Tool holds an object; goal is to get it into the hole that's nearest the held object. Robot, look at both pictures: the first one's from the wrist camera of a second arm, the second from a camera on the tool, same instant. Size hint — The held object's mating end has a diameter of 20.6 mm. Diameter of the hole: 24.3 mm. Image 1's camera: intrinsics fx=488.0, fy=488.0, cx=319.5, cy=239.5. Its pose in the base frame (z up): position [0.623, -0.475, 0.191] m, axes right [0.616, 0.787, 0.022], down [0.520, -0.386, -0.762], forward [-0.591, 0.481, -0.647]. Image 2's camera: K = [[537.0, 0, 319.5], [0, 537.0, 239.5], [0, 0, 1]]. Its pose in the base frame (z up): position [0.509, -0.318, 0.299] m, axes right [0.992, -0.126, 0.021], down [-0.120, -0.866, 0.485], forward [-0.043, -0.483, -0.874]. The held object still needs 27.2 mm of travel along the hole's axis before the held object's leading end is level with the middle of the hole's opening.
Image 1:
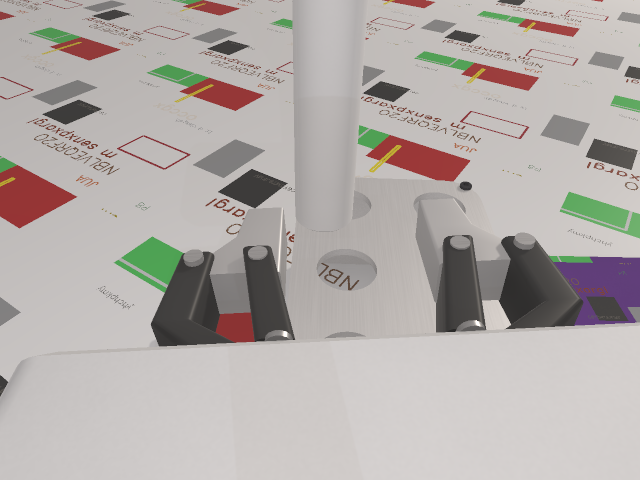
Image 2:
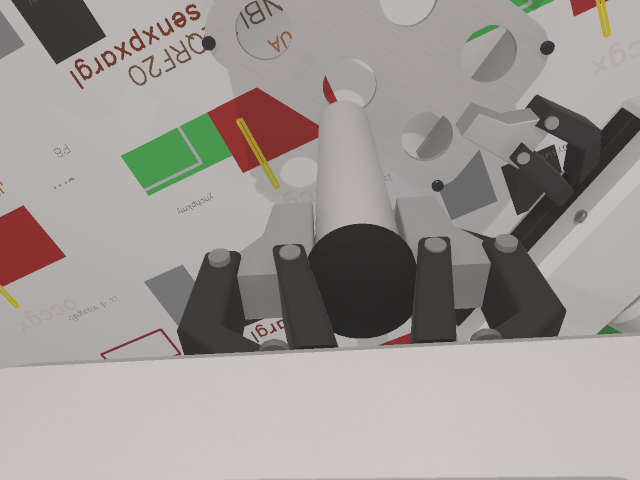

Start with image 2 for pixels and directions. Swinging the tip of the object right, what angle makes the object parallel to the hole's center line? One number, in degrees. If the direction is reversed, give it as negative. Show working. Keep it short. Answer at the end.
Tip at (343, 124)
50 mm back along its center line: (348, 167)
If it were straight, that would be at (352, 169)
The difference has a component of 4.3 px left
At about 3.01 px/mm, that's 4.3 / 3.01 = 1.4 mm
Its back end leans asin(1.4 / 50) = 2° that way, so its tip points right
=> -2

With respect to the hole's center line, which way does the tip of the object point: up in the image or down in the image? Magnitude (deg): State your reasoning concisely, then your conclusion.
Tip at (343, 124)
50 mm back along its center line: (348, 167)
If it were straight, that would be at (352, 169)
The difference has a component of 2.0 px up in the image
At about 2.83 px/mm, that's 2.0 / 2.83 = 0.7 mm
Its back end leans asin(0.7 / 50) = 1° that way, so its tip points down in the image
=> down, 1°

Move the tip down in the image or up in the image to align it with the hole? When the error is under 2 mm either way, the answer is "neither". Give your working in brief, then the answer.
Tip at (343, 124), hole at (349, 86)
Gap along the axis ≈ 27.2 mm
Pushed straight in, it lands at (340, 107)
Its miss has a component of 20.4 px down in the image
Scale that way ≈ 2.21 px/mm
Offset = 20.4 / 2.21 = 9.2 mm
=> up

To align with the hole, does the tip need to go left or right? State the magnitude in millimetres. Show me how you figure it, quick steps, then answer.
Tip at (343, 124), hole at (349, 86)
Gap along the axis ≈ 27.2 mm
Pushed straight in, it lands at (340, 107)
Its miss has a component of 8.9 px left
Scale that way ≈ 2.2 px/mm
Offset = 8.9 / 2.2 = 4.0 mm
=> right, 4.0 mm
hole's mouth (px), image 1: (346, 268)
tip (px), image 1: (323, 216)
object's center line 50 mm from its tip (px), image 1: (327, 81)
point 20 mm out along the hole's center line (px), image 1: (349, 230)
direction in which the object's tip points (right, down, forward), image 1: [-0.02, 0.78, 0.62]
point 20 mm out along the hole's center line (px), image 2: (353, 97)
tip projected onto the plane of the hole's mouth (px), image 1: (321, 270)

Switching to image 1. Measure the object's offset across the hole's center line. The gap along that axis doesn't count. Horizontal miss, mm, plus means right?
-9.9 mm
